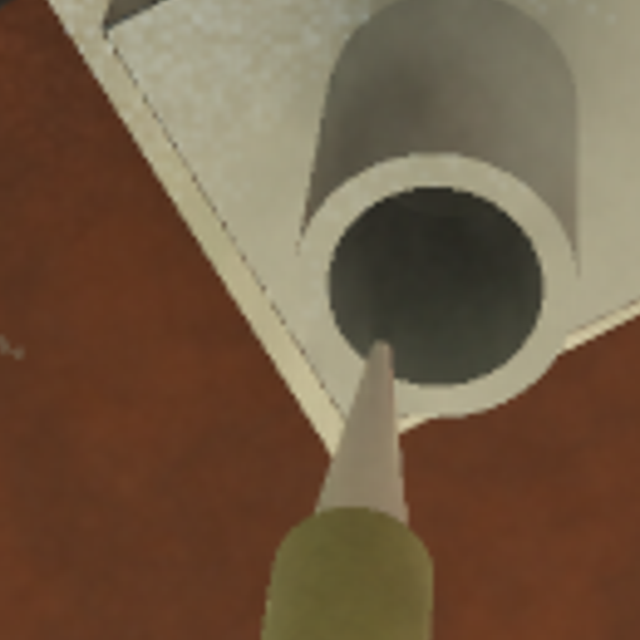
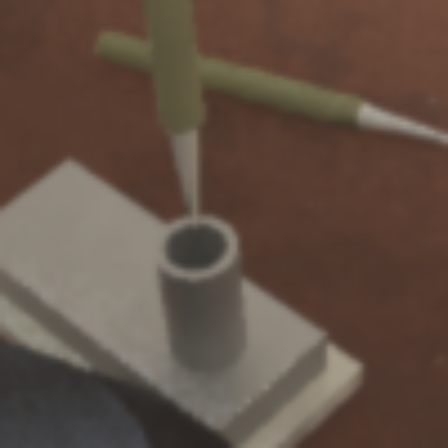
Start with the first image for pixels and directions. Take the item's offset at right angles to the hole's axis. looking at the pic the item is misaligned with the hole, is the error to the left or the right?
to the left
